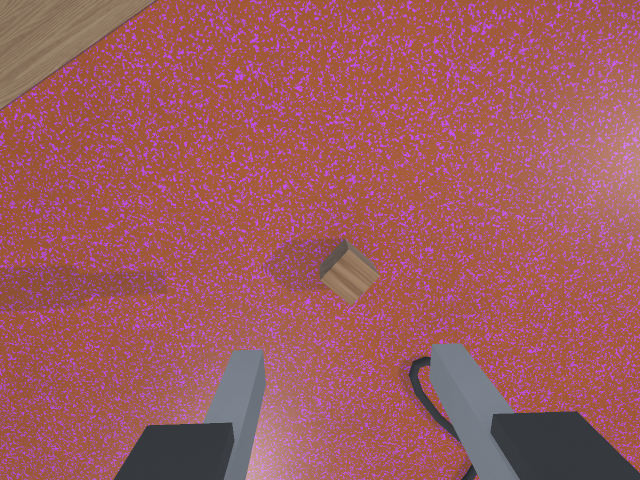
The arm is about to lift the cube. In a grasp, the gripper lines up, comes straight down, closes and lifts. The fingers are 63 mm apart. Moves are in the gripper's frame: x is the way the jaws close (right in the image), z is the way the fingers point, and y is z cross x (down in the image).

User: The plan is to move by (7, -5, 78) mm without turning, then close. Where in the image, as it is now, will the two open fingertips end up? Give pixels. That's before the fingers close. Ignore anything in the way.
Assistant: (295, 276) and (397, 273)

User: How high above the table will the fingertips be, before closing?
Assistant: 17 mm

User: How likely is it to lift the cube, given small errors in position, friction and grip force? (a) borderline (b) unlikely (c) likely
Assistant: c
